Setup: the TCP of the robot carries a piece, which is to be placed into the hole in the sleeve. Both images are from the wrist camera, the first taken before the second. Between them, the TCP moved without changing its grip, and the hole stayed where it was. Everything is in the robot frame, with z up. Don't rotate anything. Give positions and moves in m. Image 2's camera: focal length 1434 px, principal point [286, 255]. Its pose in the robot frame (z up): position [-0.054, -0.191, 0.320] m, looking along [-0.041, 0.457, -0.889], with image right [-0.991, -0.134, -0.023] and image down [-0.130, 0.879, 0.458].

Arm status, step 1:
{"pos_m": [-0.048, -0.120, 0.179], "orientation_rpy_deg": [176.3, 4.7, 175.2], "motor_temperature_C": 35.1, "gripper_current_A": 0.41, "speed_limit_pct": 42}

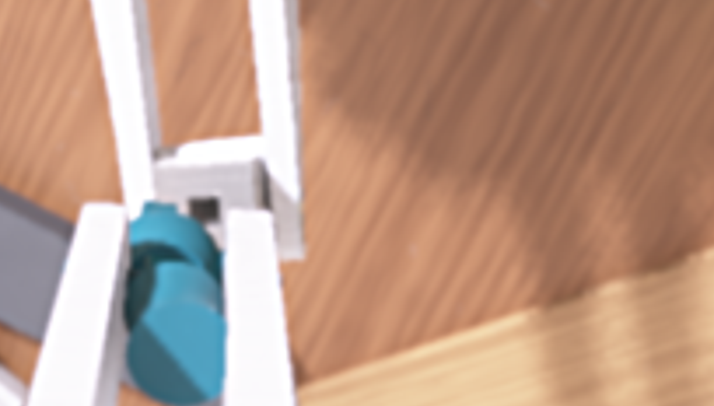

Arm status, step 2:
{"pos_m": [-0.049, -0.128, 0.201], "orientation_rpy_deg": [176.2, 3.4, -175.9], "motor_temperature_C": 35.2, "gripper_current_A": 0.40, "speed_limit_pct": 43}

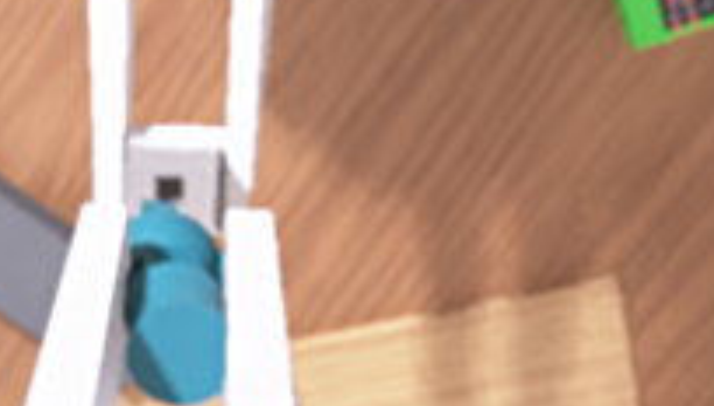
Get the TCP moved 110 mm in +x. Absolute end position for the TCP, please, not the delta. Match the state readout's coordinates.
[0.061, -0.128, 0.201]
